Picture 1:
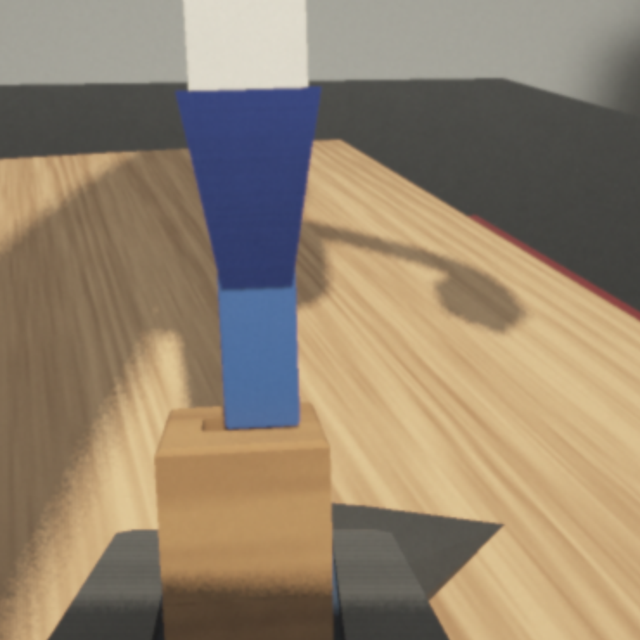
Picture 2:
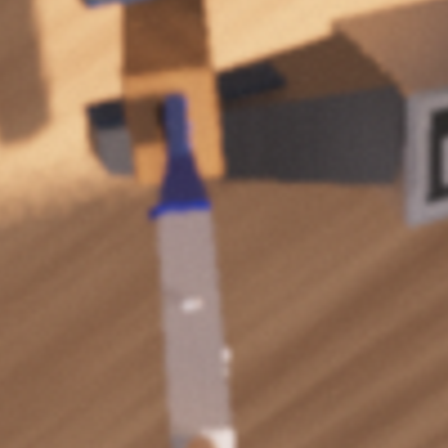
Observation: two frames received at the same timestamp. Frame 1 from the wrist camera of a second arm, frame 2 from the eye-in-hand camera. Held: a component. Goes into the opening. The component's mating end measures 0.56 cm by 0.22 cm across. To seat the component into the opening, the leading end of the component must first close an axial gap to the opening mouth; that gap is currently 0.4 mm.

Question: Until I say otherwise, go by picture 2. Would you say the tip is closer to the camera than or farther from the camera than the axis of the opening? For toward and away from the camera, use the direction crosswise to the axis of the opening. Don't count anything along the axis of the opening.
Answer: Closer
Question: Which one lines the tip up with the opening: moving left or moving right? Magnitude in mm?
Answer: 1 mm left
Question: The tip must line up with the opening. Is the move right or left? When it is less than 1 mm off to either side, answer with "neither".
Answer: neither
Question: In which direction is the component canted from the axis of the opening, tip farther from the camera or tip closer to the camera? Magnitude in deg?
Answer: 1° closer
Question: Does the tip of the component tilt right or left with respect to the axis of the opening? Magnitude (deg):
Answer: 1° left
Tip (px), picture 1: (262, 421)
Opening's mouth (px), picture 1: (242, 423)
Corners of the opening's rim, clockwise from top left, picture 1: (202, 418), (280, 414), (283, 427), (200, 432)
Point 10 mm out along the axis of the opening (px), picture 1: (237, 296)
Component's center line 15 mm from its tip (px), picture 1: (254, 224)
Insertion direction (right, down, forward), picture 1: [0.03, 0.99, 0.14]
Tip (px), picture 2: (177, 116)
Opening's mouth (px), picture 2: (172, 129)
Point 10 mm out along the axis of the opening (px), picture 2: (173, 181)
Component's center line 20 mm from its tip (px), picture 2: (186, 225)
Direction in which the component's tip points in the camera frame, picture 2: [-0.07, -0.68, 0.73]
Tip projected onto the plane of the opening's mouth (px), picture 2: (177, 115)
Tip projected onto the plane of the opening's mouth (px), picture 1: (262, 425)
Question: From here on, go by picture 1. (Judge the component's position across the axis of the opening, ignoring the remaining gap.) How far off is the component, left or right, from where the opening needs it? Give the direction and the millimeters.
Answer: 2 mm right
